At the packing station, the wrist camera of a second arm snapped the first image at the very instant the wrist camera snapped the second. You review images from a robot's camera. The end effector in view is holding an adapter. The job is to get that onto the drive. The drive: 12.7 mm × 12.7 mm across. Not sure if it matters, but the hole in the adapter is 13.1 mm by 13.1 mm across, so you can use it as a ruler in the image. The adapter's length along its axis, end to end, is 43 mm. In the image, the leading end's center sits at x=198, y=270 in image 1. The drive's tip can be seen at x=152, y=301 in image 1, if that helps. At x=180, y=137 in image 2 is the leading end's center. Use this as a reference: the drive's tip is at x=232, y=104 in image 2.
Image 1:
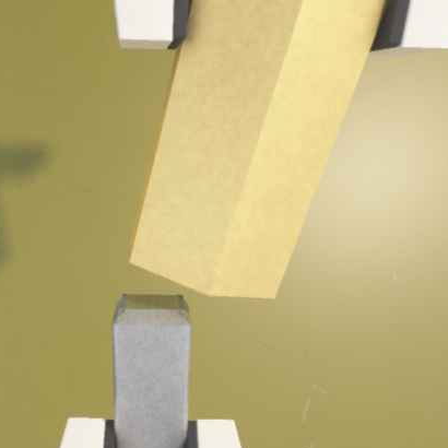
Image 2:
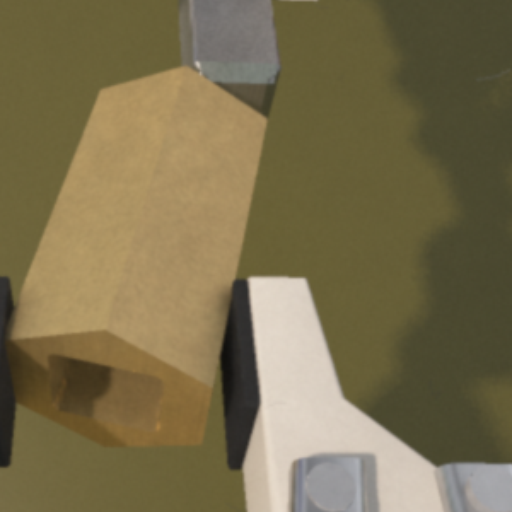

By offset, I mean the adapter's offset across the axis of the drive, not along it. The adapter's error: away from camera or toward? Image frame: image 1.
Away from the camera.
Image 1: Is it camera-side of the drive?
No.
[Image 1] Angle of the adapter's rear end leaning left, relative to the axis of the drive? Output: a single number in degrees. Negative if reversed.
-14.0
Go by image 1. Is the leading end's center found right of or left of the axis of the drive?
right
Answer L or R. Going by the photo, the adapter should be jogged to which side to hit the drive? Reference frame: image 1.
L
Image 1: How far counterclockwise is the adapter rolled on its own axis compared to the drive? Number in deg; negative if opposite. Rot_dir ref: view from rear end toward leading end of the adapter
2.0
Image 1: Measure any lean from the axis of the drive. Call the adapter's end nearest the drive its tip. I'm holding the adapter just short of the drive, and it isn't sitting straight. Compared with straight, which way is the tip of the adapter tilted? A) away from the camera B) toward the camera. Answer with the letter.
A
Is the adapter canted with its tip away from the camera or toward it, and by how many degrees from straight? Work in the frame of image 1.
Tip away from the camera, 2.5°
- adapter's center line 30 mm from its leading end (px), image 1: x=260, y=67
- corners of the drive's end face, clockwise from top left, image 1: x=122, y=292, x=182, y=293, x=185, y=311, x=118, y=310
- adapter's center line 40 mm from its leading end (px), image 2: x=112, y=371
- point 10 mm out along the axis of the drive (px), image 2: x=237, y=156
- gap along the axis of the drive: 4.8 mm
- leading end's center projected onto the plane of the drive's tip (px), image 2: x=178, y=113
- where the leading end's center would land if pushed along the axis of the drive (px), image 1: x=197, y=298
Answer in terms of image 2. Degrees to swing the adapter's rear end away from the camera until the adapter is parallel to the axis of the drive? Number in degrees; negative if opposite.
5.5
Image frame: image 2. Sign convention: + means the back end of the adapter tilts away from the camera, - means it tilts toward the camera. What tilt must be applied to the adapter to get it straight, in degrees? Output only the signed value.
+5.5
